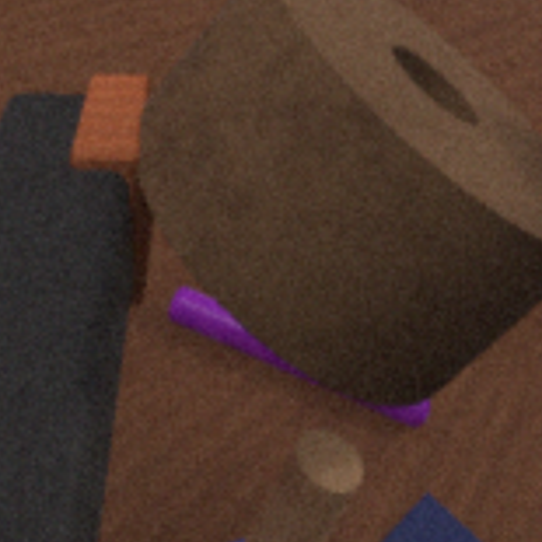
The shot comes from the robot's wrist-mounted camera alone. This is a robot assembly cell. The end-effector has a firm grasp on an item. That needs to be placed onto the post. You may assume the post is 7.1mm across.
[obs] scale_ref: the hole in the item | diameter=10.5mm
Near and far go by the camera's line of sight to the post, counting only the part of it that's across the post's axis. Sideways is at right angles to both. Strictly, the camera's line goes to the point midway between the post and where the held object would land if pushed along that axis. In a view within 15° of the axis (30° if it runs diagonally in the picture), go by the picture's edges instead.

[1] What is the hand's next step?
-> Swing the item's top 16 deg left and 8 deg closer to the camera, pivoting on its bottom. Move the item 13.1 mm right and 6.7 mm closer to the camera. Then push it straight on.

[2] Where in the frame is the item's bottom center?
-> (293, 232)

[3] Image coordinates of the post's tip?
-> (329, 460)

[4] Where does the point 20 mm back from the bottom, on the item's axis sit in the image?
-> (428, 92)

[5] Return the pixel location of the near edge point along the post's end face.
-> (319, 485)

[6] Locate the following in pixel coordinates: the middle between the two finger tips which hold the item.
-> (350, 148)

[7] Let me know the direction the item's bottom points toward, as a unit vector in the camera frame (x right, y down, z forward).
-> [-0.61, 0.72, 0.34]

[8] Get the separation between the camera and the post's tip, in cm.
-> 10.1 cm

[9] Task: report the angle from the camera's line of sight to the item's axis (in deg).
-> 65 deg

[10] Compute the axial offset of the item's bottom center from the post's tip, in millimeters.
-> 17.0 mm

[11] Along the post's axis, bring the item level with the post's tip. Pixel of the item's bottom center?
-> (238, 352)

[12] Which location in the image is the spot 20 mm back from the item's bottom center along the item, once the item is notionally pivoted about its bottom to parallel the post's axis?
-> (371, 65)
